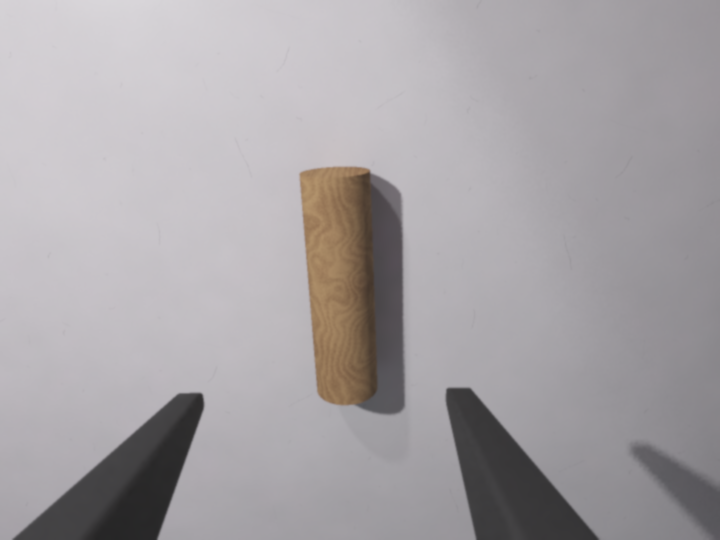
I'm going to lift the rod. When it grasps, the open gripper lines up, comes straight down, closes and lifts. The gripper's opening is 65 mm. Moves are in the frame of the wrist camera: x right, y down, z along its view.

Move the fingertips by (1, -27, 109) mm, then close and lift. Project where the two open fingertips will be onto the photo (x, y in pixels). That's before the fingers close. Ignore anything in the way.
(275, 286) and (408, 283)

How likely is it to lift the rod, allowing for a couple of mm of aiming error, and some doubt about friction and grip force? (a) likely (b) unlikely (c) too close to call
a

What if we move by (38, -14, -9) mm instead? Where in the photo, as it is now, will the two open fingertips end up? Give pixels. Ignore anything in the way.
(344, 351) and (602, 346)

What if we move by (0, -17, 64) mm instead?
(254, 315) and (417, 311)

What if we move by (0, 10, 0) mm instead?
(204, 436) and (445, 431)

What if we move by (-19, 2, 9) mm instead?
(149, 397) and (375, 392)
